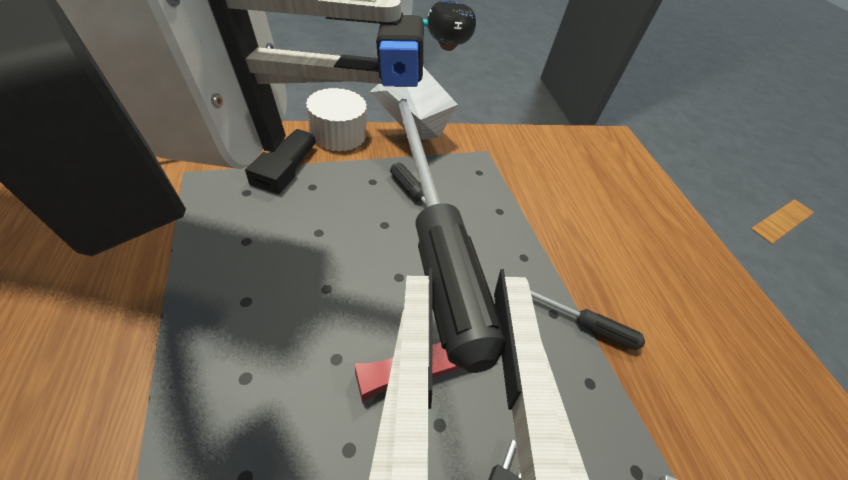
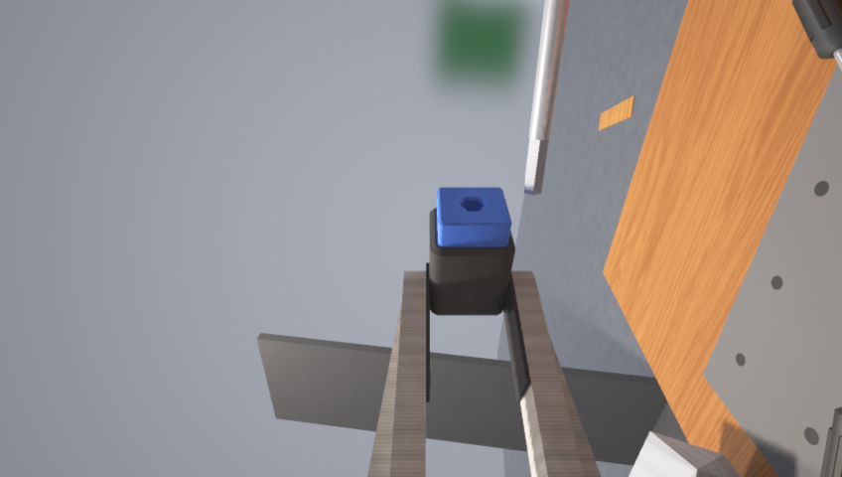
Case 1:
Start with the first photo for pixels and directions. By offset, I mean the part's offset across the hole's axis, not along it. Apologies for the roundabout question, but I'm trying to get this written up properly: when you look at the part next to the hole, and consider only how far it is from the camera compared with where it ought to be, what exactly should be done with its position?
Move it closer to the camera
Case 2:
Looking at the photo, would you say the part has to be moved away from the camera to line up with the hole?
No
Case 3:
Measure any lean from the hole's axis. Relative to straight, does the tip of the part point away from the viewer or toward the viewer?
away
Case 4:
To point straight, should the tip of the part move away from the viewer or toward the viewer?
toward
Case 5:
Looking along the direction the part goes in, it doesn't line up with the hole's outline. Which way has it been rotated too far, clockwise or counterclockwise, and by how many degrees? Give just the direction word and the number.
counterclockwise 18.7
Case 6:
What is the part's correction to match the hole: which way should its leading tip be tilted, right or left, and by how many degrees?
Right, 11.7 degrees
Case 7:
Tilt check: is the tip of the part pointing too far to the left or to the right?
left
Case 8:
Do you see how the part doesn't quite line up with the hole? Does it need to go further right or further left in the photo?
It needs to go further left.
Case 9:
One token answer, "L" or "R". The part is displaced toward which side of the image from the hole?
R
